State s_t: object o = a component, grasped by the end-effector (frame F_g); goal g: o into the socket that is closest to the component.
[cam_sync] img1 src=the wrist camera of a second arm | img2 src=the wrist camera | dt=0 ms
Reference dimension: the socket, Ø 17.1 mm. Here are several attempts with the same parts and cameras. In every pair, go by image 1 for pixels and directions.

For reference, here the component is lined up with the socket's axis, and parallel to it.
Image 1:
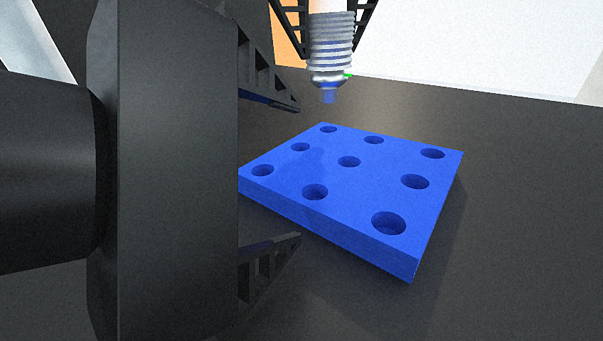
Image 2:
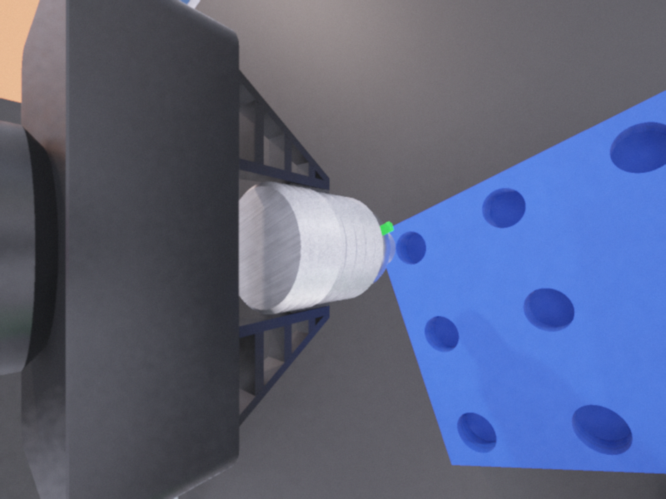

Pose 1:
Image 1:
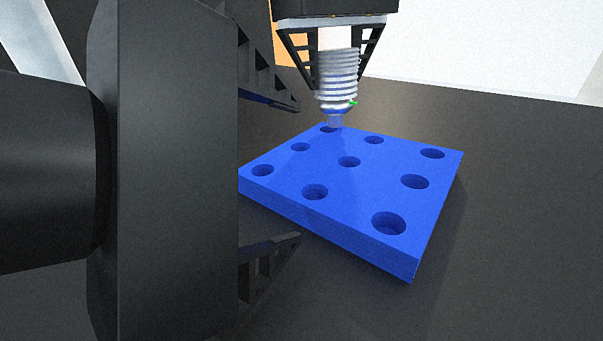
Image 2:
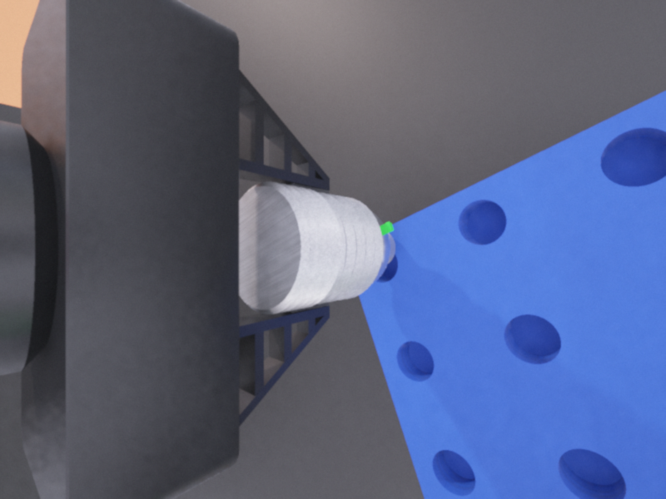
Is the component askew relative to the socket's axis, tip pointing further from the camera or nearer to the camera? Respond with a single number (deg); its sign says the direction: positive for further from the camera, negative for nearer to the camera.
-3
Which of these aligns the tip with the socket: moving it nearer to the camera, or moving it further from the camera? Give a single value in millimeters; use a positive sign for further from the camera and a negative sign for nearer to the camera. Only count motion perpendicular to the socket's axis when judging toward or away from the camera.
-3.4
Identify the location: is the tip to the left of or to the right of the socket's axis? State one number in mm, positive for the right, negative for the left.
6.8
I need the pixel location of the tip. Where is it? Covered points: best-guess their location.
[335, 125]
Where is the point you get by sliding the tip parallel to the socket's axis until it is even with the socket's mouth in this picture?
[335, 127]
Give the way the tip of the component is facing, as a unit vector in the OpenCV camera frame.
[0.07, 0.86, 0.50]

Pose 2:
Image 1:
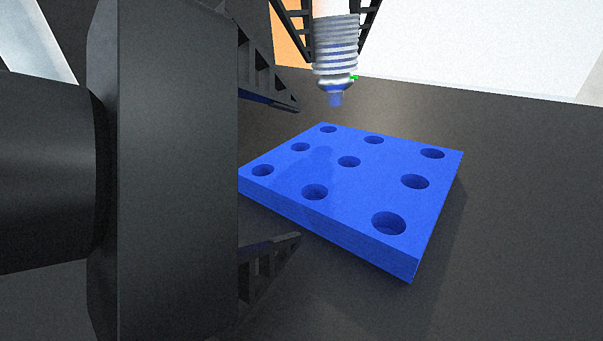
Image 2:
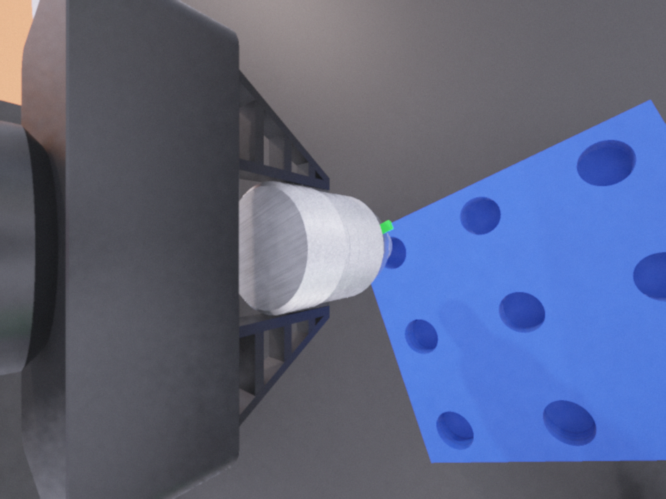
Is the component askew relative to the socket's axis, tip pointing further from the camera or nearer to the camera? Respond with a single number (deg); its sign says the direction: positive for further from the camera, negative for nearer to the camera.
-1
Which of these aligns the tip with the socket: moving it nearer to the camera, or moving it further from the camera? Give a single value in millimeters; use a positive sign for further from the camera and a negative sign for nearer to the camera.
2.1
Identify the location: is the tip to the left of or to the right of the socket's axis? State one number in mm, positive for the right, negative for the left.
6.0
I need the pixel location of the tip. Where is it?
[335, 104]
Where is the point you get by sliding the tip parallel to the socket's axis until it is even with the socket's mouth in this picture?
[334, 130]
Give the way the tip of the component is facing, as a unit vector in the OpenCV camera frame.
[0.09, 0.85, 0.52]

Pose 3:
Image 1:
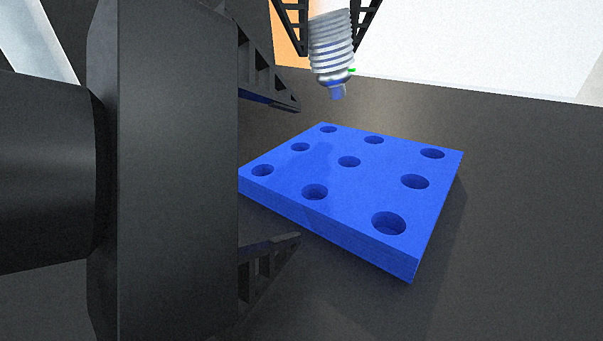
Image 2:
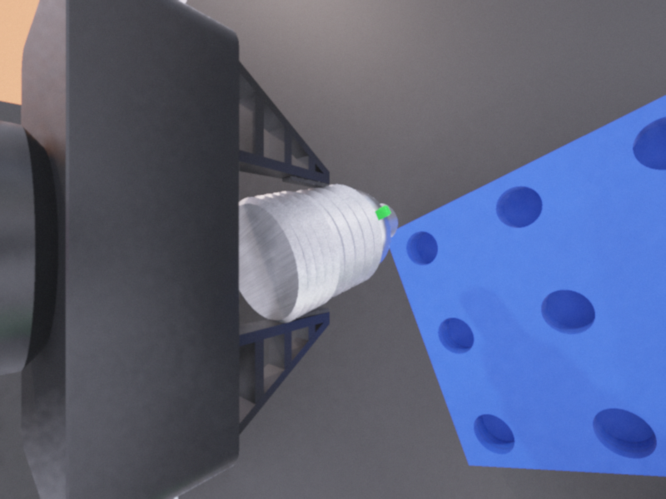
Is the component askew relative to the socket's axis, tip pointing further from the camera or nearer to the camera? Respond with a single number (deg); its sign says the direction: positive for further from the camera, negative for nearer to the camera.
5
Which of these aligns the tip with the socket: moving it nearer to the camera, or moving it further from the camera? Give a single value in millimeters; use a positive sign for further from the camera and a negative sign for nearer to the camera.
-11.2
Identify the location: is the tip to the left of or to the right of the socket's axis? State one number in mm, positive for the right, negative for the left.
8.4
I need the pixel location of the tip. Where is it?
[337, 96]
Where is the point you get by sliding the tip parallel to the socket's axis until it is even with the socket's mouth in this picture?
[336, 124]
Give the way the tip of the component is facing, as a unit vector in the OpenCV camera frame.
[0.25, 0.78, 0.58]
